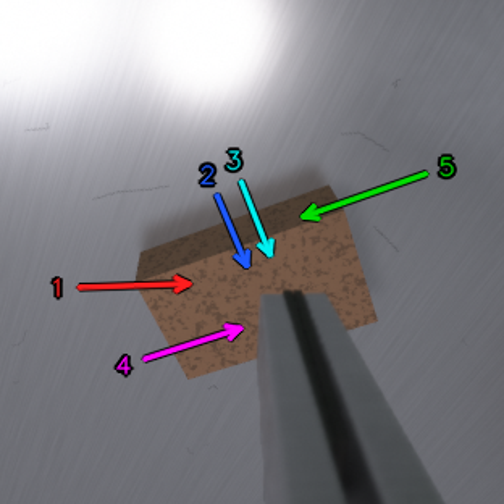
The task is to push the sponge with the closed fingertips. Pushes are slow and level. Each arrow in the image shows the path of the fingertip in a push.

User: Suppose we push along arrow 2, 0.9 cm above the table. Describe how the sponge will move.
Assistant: It slides along with almost no turn.
